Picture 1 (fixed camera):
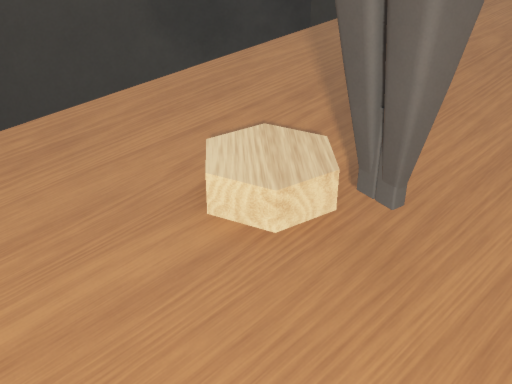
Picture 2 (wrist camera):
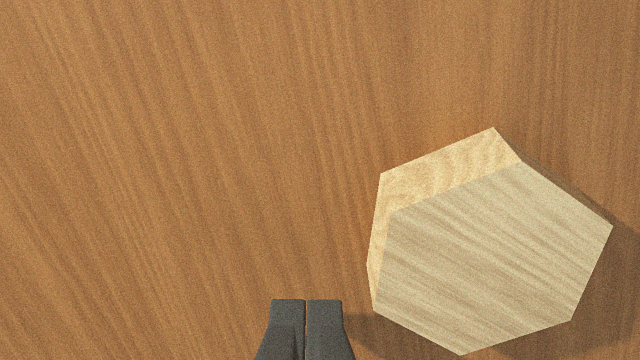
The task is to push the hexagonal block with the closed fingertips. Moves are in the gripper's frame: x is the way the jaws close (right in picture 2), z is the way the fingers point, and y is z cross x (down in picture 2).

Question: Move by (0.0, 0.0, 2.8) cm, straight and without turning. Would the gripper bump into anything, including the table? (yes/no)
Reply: yes
